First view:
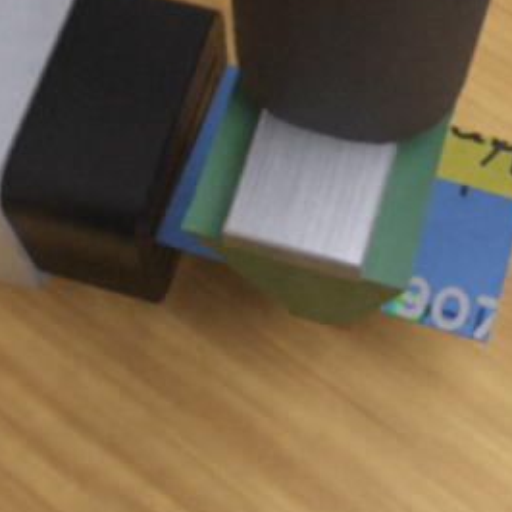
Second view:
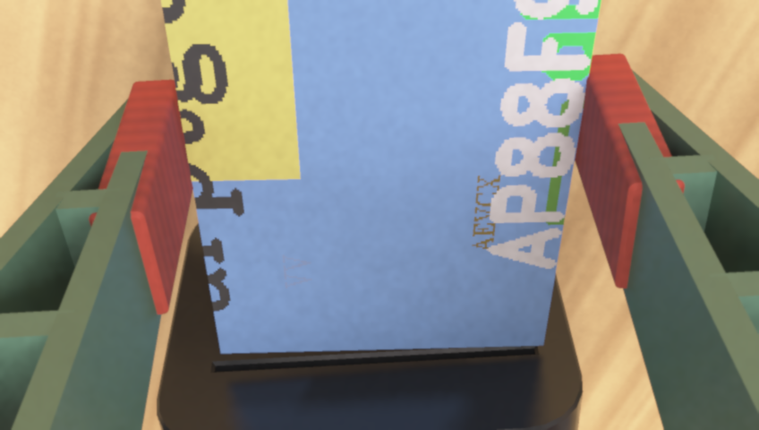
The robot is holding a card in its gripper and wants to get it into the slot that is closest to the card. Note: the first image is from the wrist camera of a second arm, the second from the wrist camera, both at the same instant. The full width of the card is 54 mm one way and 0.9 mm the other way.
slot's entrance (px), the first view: (184,142)
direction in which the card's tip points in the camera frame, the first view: [-0.94, -0.28, 0.17]

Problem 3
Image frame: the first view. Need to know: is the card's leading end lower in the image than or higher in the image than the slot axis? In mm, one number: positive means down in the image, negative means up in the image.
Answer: 1.2

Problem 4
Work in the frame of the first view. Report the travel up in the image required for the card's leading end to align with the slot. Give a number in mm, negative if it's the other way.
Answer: 1.2
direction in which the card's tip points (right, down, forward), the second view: [0.00, 0.75, 0.66]

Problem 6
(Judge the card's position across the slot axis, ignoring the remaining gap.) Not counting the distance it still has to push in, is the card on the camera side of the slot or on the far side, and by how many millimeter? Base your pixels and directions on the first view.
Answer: On the camera side, 1.0 mm.
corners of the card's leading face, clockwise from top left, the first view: (226,67), (226,69), (157,236), (156,234)
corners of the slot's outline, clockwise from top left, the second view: (219,363), (529,346), (530,352), (219,369)
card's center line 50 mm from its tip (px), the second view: (382,100)
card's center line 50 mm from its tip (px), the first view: (375,203)
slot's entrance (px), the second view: (374,358)

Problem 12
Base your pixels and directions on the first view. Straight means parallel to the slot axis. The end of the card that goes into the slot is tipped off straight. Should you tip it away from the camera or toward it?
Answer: toward

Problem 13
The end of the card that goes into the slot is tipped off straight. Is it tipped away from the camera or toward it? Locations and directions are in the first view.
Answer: away
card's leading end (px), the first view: (192,149)
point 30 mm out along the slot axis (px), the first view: (294,171)
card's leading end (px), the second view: (382,348)
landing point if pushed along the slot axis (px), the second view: (383,359)
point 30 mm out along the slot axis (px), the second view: (364,221)
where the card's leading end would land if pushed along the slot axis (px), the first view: (182,146)

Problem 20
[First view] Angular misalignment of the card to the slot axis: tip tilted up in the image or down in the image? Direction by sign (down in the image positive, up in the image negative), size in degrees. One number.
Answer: -1.4

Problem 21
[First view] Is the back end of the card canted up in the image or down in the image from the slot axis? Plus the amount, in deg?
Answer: down, 1.4 degrees
